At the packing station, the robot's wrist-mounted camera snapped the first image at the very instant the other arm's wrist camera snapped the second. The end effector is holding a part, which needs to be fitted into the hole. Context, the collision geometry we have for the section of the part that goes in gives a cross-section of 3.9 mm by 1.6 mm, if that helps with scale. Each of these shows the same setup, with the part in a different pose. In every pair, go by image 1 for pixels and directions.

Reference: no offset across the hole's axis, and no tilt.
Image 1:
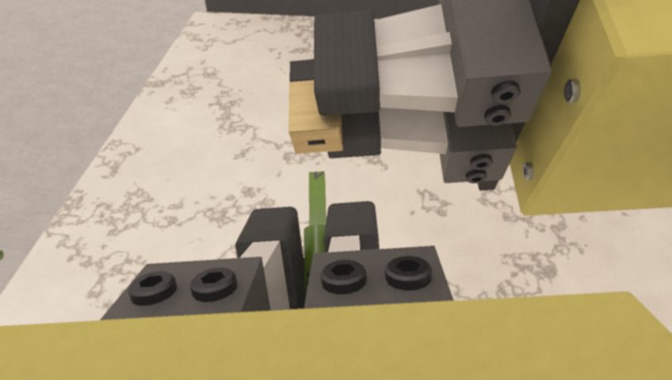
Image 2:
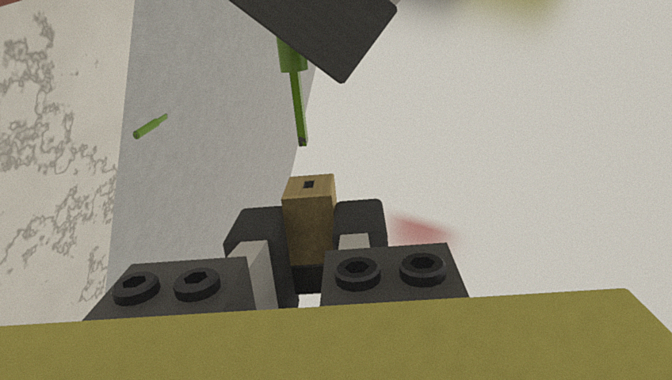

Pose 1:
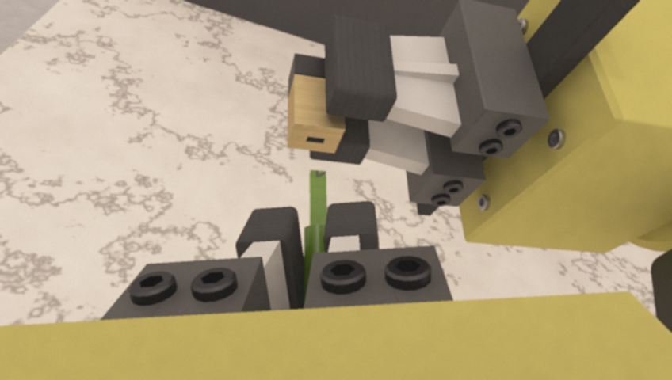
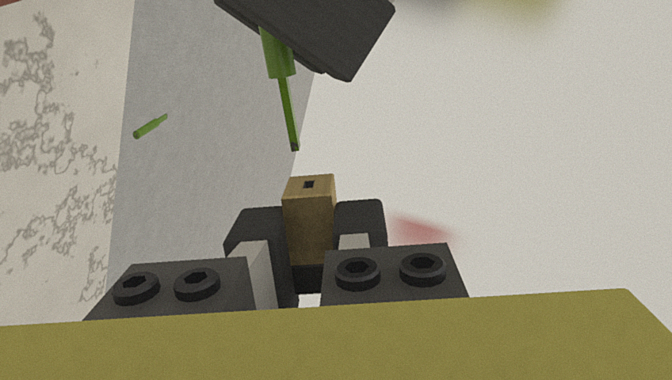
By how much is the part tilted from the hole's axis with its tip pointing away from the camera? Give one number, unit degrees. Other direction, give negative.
-3
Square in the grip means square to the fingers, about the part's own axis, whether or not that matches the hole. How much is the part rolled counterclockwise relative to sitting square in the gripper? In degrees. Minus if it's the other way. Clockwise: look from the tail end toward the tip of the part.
-18
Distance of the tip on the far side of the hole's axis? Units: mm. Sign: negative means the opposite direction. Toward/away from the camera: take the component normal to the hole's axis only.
1.7
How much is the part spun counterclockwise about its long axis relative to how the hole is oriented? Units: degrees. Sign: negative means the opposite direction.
2

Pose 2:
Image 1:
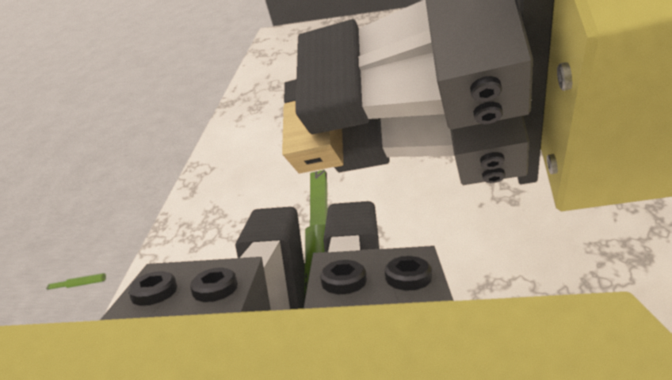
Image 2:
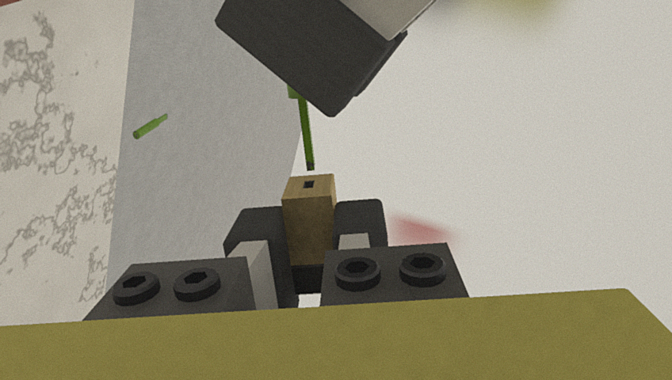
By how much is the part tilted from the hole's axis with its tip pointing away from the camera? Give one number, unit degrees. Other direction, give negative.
0
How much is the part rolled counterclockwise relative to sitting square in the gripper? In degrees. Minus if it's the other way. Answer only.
17
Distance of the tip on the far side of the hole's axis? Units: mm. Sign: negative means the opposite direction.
-1.8
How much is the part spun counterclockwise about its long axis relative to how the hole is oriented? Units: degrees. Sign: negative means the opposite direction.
3

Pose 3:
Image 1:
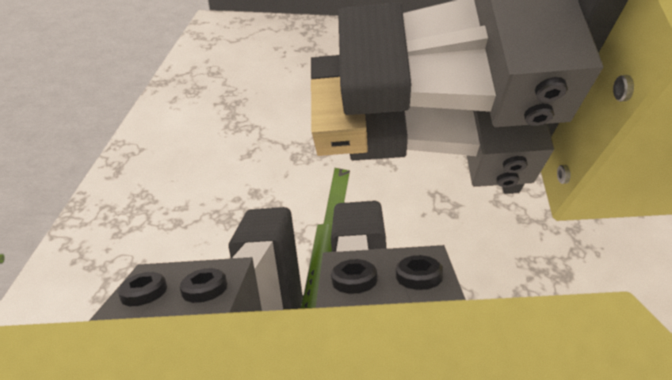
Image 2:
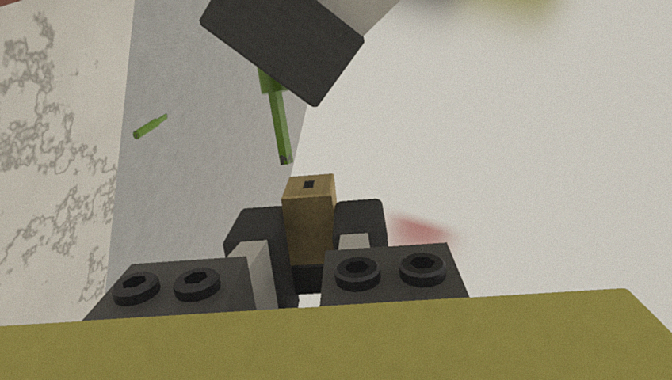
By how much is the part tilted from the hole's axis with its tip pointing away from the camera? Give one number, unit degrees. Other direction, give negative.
-5
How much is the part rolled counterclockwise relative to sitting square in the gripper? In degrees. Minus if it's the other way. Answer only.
-8
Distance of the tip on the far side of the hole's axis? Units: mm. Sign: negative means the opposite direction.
4.0
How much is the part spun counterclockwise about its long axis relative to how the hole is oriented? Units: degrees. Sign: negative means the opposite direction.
-9

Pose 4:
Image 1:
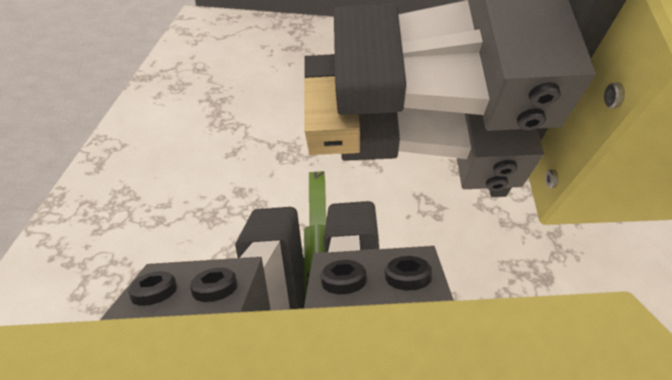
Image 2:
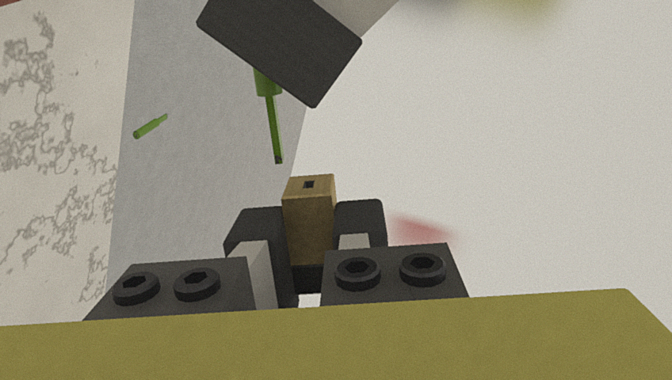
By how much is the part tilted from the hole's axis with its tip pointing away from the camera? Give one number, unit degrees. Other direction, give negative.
0
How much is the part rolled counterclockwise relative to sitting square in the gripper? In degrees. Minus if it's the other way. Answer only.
0
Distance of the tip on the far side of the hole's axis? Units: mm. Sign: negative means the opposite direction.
6.6
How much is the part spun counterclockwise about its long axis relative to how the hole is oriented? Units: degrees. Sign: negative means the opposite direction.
2
